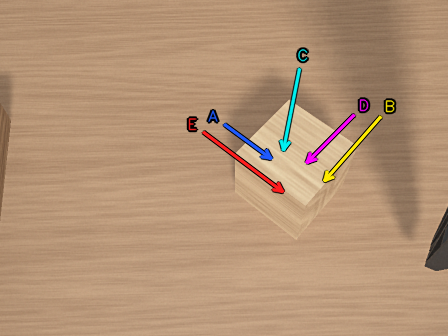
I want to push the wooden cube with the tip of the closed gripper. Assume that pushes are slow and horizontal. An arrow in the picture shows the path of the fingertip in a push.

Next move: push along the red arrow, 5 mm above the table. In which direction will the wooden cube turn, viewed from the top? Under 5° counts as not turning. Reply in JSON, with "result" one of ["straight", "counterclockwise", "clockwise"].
{"result": "counterclockwise"}
